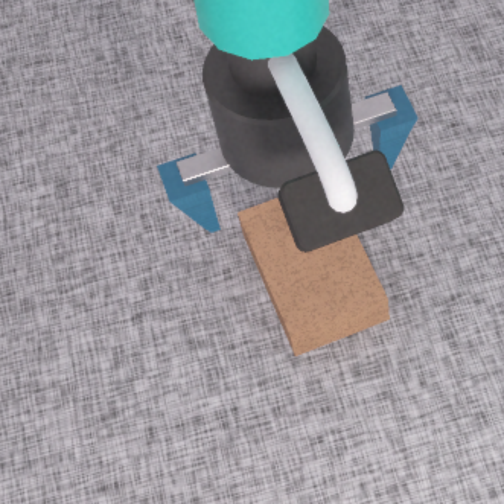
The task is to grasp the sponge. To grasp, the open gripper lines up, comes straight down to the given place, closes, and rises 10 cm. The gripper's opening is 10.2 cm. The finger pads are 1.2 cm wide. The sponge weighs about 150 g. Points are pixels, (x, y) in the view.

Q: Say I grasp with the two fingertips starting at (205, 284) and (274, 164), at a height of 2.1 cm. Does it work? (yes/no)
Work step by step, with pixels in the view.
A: Way in: clear.
The fingers overlap it by 0.7 cm from their tips.
They only catch its edge, so the first finger pushes it aside.
Answer: no
